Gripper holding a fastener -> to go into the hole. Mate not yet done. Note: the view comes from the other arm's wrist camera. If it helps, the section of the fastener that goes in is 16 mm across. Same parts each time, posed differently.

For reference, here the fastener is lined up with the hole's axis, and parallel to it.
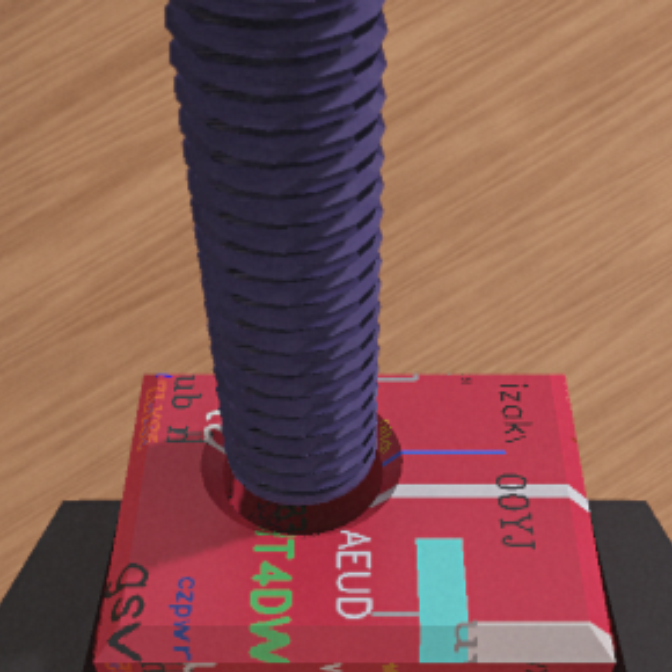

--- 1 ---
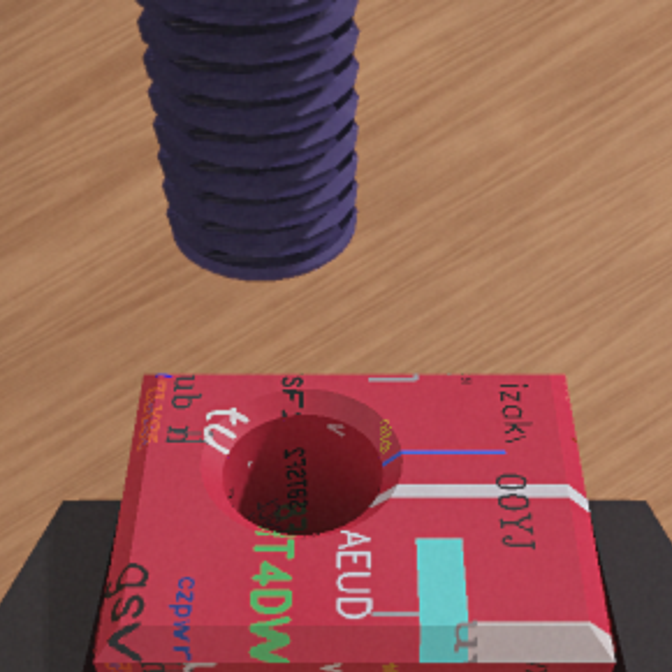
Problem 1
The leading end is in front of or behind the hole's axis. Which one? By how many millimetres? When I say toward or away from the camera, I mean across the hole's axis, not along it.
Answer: behind, 0.3 mm
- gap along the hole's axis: 28.6 mm

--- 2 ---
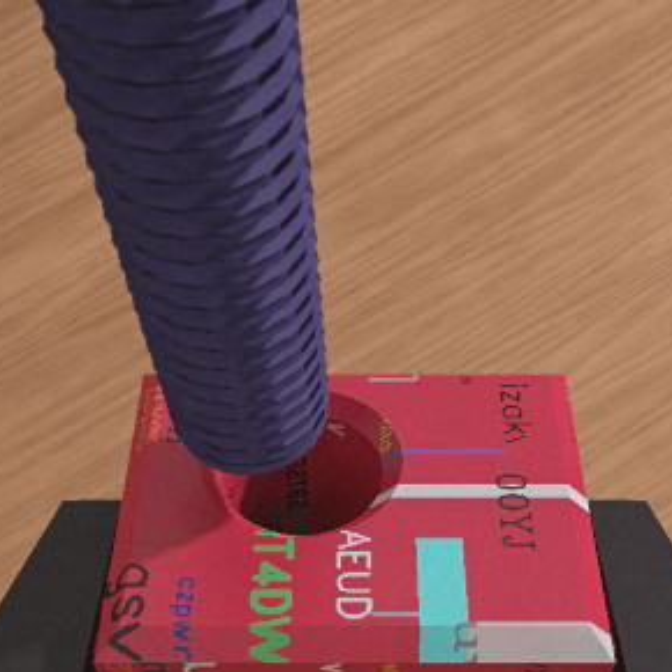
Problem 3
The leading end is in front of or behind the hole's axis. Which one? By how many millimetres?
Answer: behind, 0.6 mm
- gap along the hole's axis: 7.0 mm

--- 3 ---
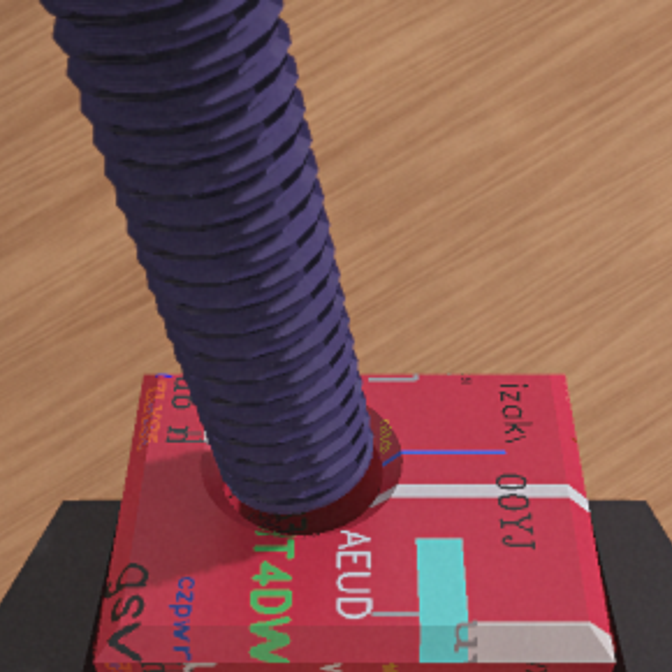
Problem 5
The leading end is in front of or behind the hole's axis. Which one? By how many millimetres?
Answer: in front, 2.9 mm
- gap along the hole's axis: 3.5 mm

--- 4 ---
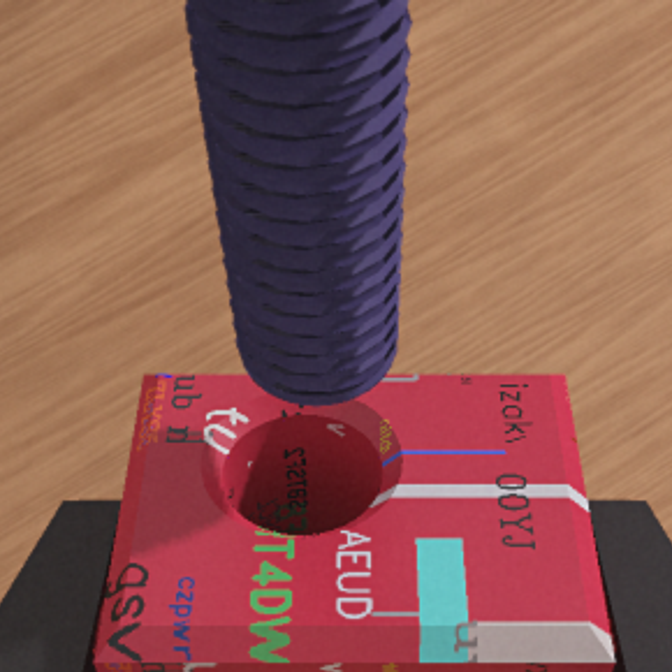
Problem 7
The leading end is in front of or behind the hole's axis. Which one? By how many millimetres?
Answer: behind, 3.4 mm
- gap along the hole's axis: 12.4 mm

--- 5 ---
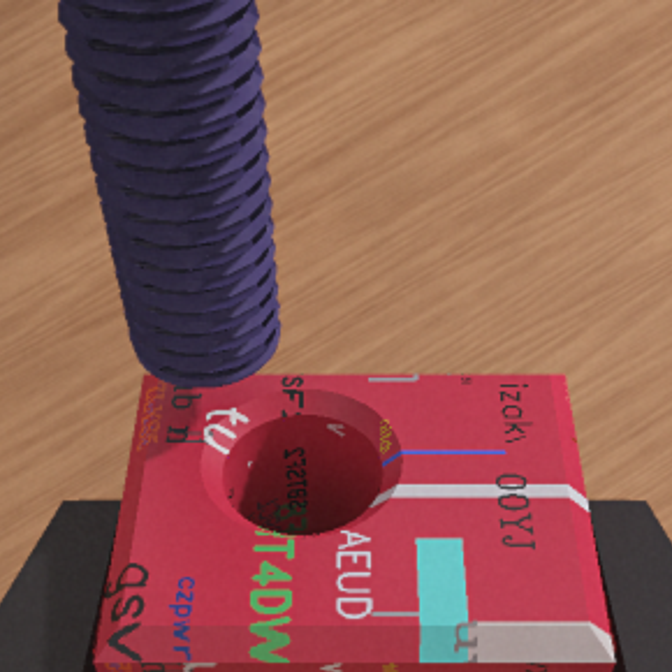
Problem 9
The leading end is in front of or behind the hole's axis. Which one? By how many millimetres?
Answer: behind, 11.7 mm
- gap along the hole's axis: 7.2 mm
